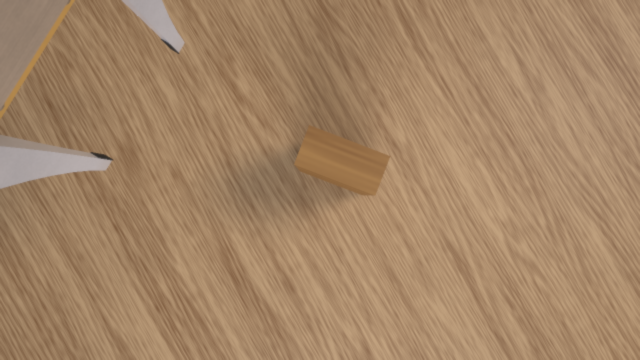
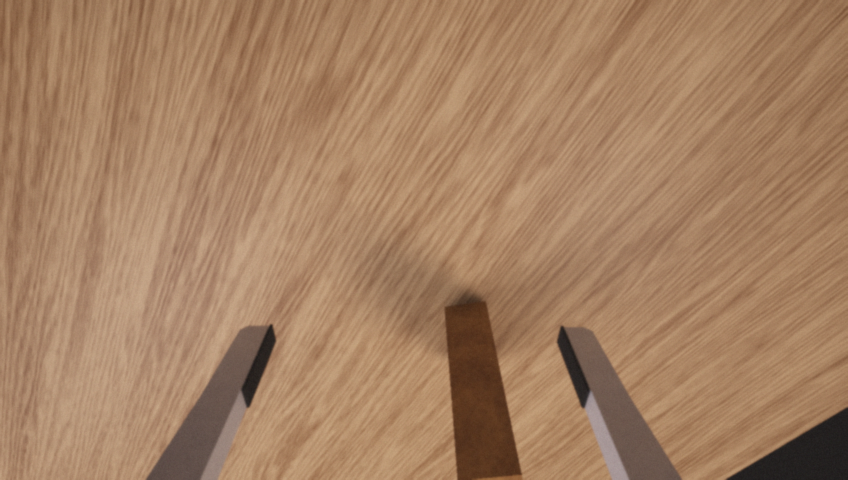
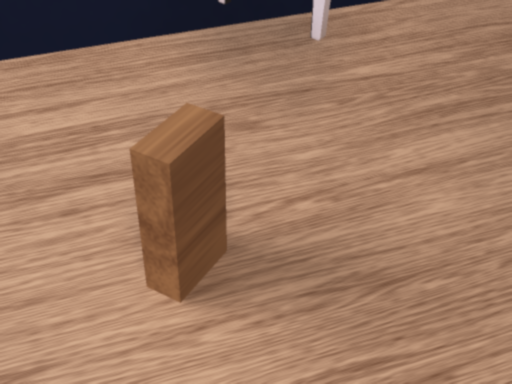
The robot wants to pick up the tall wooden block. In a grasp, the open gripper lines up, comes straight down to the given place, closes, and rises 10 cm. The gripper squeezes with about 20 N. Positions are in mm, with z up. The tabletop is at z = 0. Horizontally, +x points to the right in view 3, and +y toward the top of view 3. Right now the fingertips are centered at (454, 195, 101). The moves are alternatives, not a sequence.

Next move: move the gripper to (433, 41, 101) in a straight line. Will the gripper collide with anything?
No

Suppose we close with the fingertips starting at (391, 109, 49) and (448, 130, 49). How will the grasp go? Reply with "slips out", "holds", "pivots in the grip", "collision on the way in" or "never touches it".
slips out

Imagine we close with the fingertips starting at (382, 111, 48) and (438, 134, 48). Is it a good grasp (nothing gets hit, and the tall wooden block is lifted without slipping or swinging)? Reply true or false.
false

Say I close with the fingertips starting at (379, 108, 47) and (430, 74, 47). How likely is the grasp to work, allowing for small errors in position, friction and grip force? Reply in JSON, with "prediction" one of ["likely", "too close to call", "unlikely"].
{"prediction": "likely"}

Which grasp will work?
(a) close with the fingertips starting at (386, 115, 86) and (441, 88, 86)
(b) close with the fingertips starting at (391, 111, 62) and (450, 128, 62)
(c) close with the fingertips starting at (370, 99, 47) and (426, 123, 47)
(a)

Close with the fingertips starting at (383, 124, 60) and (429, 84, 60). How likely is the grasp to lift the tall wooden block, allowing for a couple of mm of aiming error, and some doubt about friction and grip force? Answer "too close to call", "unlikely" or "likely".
likely

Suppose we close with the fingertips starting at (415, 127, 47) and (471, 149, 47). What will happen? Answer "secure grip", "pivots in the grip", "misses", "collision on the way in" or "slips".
collision on the way in

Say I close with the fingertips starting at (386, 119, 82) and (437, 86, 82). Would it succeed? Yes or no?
Yes

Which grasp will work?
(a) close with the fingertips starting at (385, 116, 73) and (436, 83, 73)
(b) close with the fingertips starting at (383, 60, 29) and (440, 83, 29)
(a)

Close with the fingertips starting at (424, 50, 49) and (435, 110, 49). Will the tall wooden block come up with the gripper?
No
